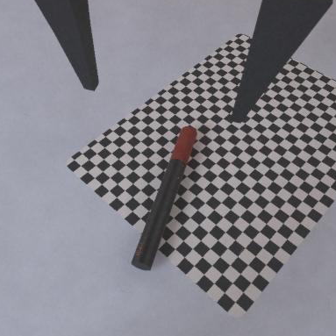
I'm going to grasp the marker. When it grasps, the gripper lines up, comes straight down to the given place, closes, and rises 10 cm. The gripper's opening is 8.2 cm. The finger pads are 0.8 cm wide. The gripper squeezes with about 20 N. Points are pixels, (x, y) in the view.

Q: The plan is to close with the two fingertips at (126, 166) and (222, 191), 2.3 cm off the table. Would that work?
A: No
